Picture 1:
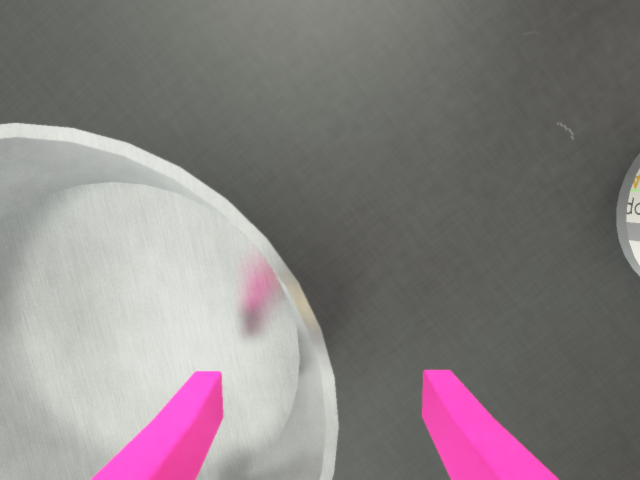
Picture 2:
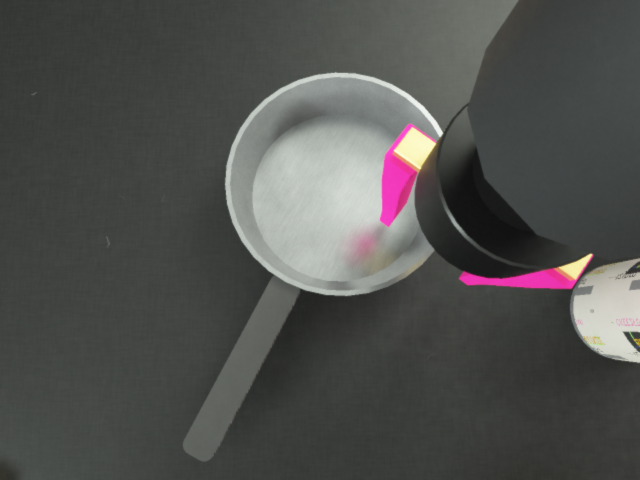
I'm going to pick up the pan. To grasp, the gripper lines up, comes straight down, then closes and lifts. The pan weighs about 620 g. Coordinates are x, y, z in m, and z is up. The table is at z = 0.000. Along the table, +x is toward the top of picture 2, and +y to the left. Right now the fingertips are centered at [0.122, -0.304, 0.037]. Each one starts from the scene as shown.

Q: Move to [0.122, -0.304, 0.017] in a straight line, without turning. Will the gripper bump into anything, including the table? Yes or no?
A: No

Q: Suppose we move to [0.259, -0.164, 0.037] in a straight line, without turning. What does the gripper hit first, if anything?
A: The pan
